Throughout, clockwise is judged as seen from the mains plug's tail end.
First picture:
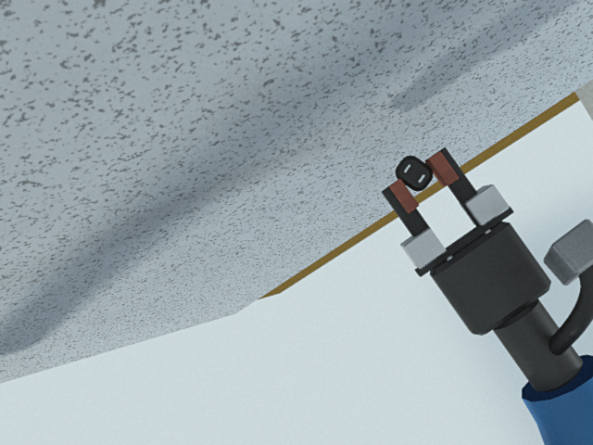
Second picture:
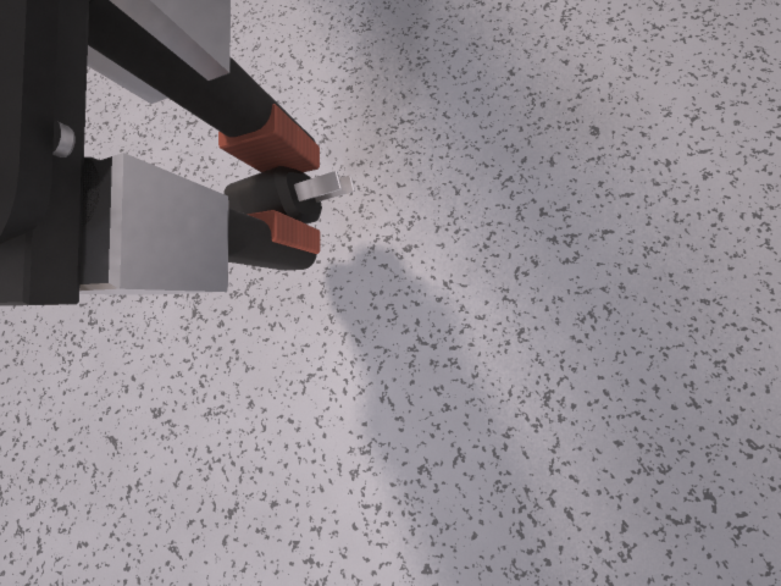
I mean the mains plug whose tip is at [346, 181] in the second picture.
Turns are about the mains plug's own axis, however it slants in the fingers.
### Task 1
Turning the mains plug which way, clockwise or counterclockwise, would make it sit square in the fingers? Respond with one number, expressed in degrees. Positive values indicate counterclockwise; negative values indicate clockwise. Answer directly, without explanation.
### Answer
+19
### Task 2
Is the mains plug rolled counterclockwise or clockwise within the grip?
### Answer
Clockwise
